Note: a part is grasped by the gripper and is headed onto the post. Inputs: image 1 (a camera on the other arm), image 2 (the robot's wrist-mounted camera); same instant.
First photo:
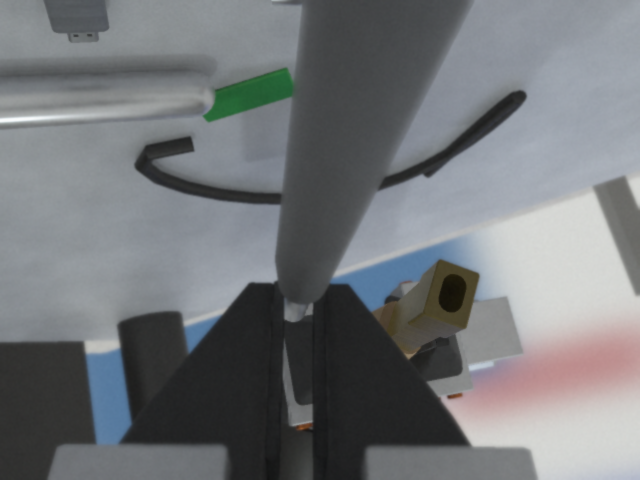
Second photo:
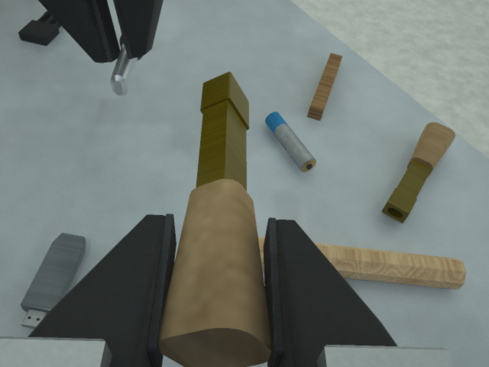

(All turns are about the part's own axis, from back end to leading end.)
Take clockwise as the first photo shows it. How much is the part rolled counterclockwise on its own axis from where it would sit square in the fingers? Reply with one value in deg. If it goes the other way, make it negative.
-30
